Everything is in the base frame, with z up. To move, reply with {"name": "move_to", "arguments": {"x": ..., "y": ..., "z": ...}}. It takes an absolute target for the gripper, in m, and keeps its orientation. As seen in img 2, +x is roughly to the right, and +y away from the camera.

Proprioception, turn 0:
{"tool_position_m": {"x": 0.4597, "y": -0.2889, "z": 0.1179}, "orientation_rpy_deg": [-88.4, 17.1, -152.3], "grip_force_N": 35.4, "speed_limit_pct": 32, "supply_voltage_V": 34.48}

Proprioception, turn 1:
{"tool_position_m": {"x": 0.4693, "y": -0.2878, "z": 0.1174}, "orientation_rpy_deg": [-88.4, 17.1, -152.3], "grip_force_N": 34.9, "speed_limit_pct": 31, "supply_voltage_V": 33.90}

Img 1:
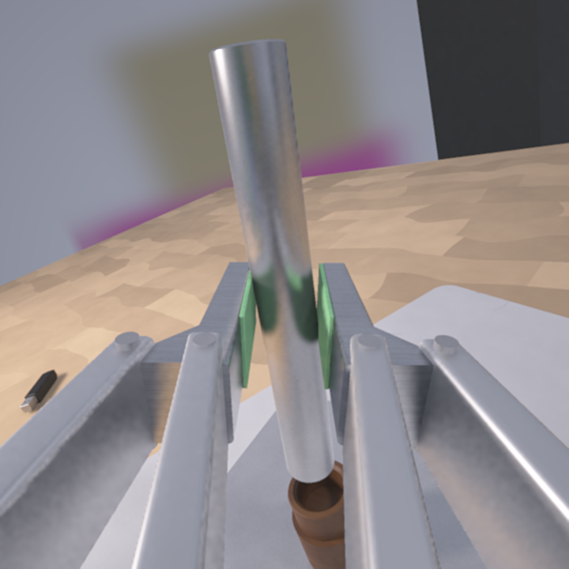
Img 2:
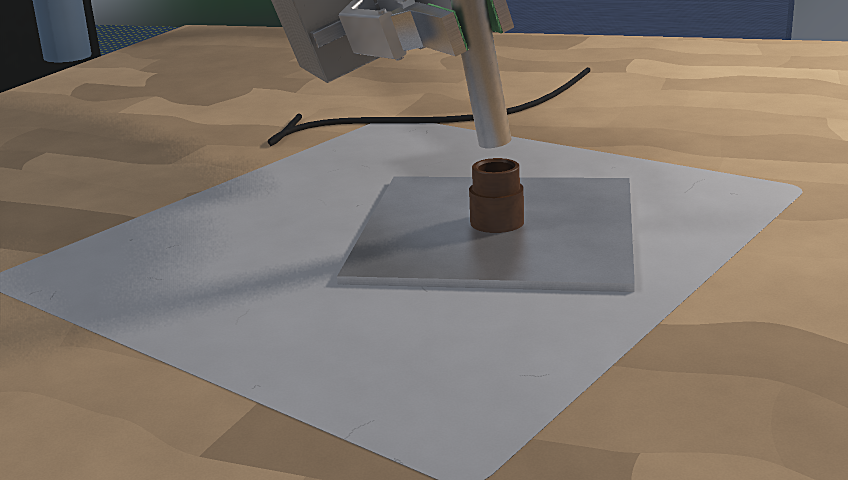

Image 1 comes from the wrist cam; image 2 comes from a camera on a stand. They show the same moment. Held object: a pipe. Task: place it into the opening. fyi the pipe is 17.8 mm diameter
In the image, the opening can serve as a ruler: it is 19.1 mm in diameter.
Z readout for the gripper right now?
0.1174 m

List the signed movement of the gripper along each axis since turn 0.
{"x": 0.0096, "y": 0.0011, "z": -0.0005}
